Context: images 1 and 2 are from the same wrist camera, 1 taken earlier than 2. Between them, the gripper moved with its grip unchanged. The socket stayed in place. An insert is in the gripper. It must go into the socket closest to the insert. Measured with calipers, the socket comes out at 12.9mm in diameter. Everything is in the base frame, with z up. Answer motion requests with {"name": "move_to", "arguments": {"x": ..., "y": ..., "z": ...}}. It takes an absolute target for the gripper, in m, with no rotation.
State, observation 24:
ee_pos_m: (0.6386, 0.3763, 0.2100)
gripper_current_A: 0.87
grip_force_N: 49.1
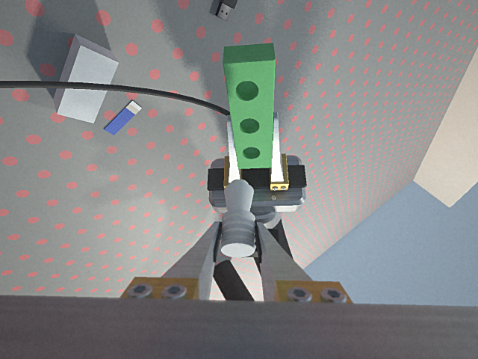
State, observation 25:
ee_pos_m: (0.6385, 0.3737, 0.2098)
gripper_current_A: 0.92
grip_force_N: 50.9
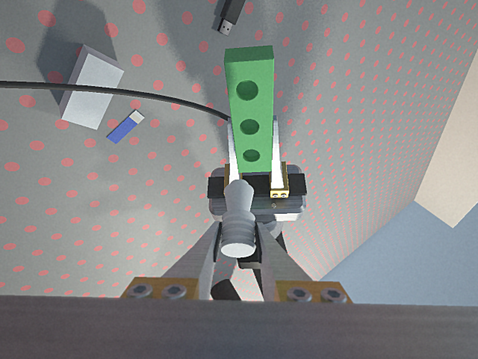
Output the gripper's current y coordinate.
0.3737 m
